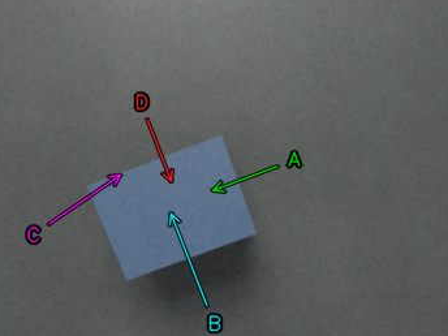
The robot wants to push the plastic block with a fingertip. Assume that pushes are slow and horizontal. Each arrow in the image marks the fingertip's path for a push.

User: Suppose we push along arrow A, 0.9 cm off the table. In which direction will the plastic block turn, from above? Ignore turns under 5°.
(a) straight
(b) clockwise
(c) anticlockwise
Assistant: a
